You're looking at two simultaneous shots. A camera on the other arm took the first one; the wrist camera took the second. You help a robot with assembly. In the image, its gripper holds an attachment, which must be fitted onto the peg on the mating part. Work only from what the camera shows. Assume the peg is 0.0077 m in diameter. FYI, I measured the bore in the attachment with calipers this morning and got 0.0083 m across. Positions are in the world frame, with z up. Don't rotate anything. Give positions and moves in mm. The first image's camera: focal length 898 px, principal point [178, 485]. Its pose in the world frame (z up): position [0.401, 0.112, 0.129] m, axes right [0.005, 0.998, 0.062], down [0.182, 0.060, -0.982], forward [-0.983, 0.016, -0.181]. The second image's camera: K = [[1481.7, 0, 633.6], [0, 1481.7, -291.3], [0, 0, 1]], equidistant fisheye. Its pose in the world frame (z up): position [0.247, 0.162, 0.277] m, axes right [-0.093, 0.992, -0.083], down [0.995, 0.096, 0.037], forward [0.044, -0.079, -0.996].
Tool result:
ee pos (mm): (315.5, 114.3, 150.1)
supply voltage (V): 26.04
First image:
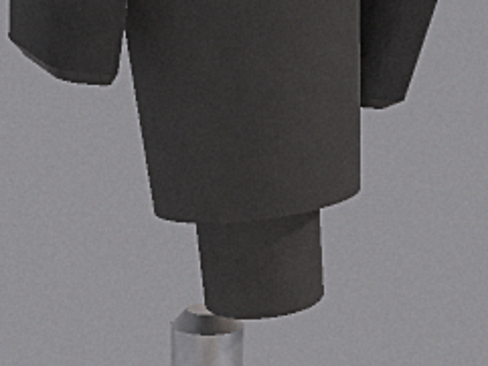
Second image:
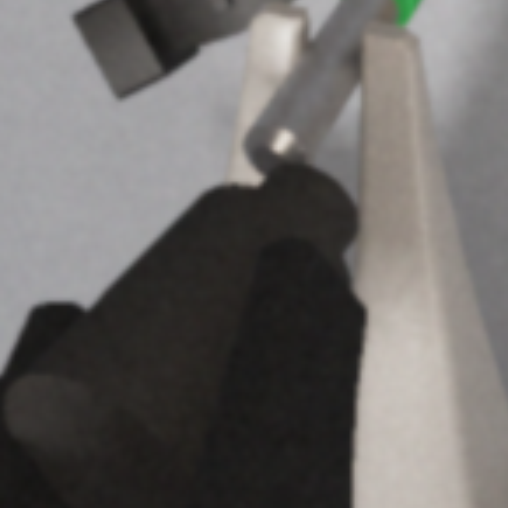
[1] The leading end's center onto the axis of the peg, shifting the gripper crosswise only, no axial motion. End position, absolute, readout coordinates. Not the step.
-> (312.2, 108.8, 150.7)

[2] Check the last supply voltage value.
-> 26.04 V
